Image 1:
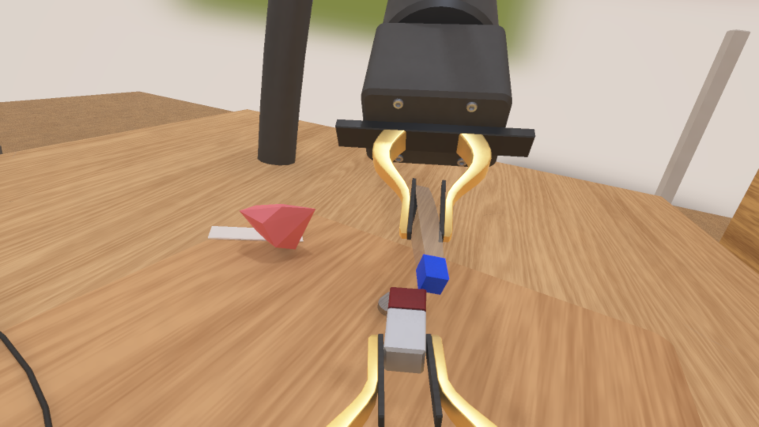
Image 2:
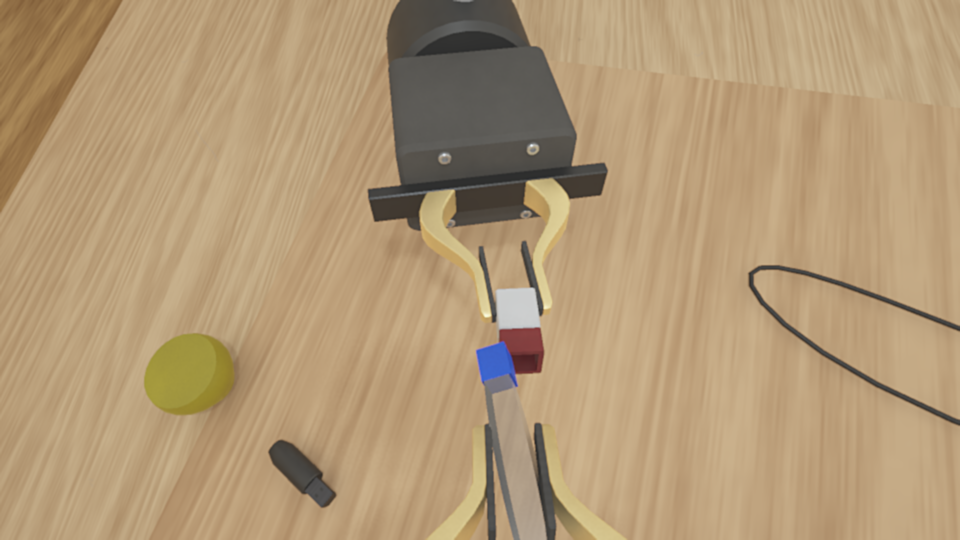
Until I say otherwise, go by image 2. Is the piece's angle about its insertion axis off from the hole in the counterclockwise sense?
Yes.
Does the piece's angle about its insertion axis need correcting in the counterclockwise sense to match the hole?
No.
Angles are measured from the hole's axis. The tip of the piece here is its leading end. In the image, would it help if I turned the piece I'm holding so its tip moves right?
Yes
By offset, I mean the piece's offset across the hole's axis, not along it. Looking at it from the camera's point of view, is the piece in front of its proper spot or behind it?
front
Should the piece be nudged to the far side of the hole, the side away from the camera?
Yes
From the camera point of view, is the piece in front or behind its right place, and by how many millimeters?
In front, 9.0 mm
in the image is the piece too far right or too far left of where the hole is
too far left
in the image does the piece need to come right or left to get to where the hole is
right
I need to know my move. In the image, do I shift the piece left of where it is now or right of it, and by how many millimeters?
Right of it, 8.5 mm
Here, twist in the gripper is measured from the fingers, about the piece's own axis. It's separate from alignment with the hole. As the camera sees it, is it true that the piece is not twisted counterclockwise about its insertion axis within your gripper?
No
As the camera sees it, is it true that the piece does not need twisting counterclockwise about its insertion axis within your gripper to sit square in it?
Yes
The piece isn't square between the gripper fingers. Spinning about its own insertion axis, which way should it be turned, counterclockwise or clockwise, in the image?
clockwise
